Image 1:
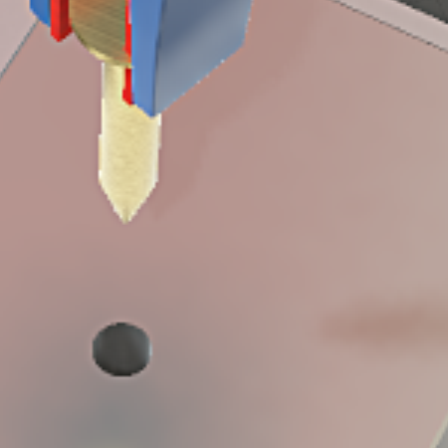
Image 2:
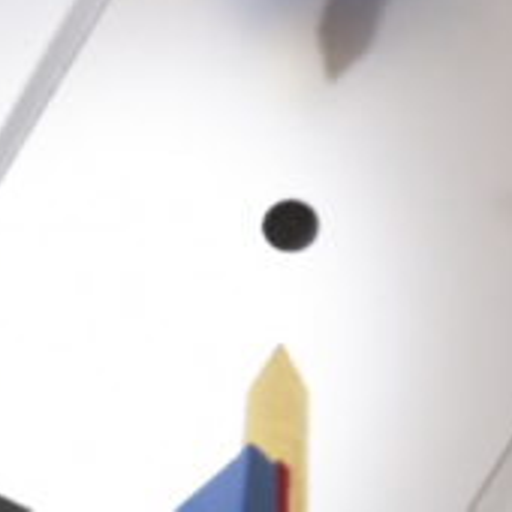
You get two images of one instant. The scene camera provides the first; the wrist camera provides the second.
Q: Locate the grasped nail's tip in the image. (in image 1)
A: [125, 218]

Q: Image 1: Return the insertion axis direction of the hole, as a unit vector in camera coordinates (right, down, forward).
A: [-0.05, 0.64, 0.77]

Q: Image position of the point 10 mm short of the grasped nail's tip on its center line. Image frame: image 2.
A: [276, 408]

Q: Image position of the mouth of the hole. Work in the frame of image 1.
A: [122, 349]

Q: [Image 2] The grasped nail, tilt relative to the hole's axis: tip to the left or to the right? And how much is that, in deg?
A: 0°

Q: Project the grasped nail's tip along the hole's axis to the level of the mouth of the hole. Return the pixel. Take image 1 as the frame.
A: [120, 342]

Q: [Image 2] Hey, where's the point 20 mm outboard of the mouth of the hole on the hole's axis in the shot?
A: [283, 321]

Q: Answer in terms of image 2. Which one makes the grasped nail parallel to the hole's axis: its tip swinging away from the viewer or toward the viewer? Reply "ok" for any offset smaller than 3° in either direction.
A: ok

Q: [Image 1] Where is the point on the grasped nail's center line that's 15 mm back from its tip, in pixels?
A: [129, 143]

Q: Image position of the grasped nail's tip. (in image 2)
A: [280, 343]

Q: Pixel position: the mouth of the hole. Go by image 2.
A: [290, 226]

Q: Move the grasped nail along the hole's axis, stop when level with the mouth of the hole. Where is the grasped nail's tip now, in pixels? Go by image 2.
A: [289, 218]

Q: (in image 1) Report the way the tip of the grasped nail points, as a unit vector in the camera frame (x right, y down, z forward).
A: [-0.06, 0.62, 0.78]

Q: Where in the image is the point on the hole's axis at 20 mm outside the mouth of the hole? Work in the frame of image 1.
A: [125, 255]
